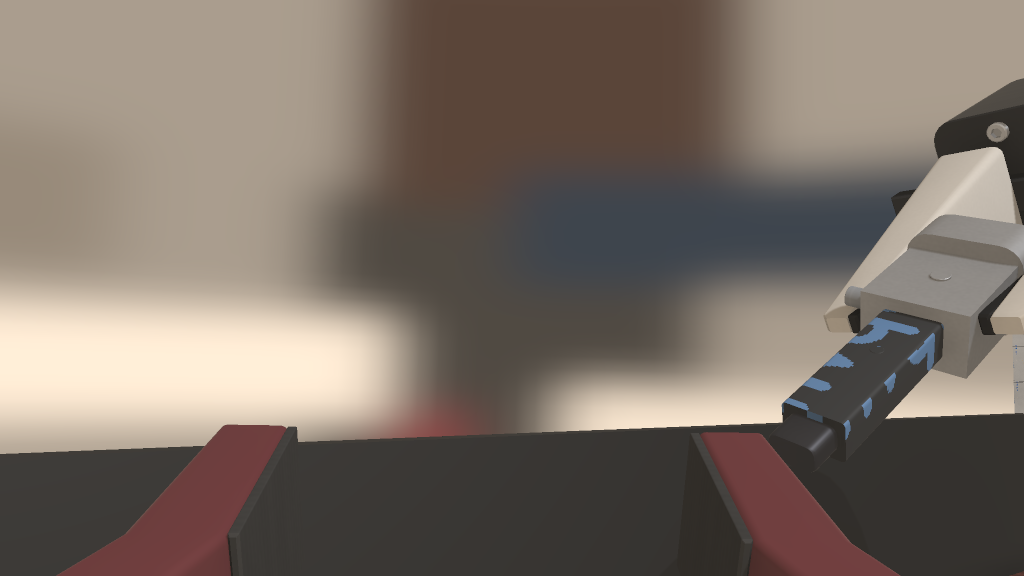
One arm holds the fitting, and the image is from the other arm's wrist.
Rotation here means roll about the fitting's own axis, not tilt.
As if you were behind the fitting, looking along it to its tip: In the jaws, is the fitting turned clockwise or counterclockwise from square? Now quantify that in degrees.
counterclockwise, 18 degrees
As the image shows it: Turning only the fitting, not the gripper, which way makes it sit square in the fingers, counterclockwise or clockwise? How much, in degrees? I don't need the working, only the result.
counterclockwise, 18 degrees
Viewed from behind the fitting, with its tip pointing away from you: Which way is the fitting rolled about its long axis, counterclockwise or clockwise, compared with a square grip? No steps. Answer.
counterclockwise
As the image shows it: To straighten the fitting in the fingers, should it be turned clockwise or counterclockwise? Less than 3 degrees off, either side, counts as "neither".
counterclockwise
